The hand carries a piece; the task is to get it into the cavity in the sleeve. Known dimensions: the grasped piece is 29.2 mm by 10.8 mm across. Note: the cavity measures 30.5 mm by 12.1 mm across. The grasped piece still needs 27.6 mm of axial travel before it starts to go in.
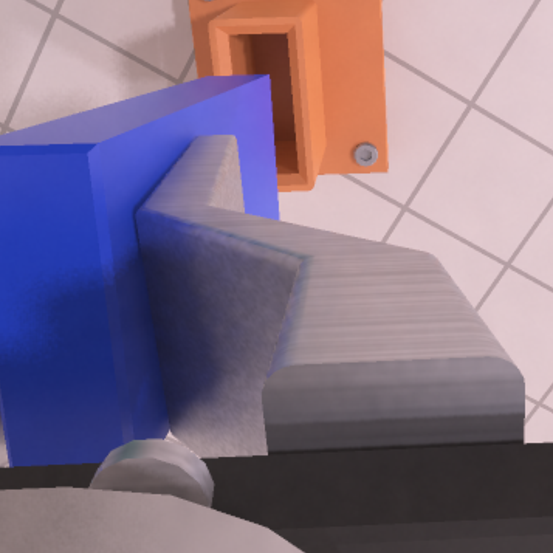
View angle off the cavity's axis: 17°
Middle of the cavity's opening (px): x=263, y=108
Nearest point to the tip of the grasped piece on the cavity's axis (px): x=238, y=145
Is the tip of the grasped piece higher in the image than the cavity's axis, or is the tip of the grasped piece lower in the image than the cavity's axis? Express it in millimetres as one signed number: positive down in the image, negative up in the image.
2
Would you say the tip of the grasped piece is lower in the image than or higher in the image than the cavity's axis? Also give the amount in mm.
Lower, 2 mm
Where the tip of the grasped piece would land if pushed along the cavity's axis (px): x=268, y=118
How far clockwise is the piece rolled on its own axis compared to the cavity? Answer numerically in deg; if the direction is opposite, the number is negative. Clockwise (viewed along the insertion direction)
0
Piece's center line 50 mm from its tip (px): x=162, y=229
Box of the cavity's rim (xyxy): [226, 34, 297, 178]
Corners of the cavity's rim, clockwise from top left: x=226, y=36, x=285, y=34, x=297, y=176, x=241, y=178
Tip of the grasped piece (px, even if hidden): x=245, y=157
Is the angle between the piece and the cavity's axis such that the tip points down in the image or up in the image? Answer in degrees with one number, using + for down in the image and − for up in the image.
8
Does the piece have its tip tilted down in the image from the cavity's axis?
Yes
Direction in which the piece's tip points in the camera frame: [-0.01, -0.22, 0.97]
